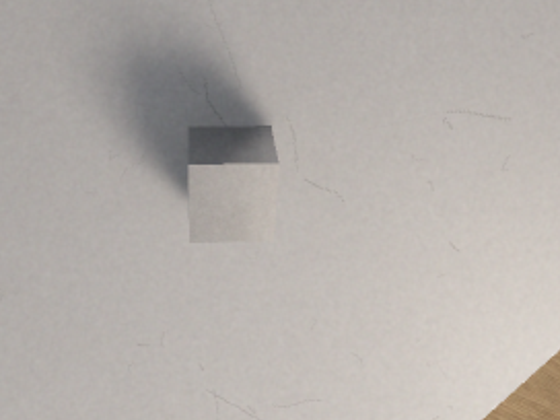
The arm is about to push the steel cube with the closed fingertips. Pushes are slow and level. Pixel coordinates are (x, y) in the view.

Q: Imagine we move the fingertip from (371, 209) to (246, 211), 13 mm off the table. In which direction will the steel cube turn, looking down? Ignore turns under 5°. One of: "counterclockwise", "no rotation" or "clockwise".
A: clockwise
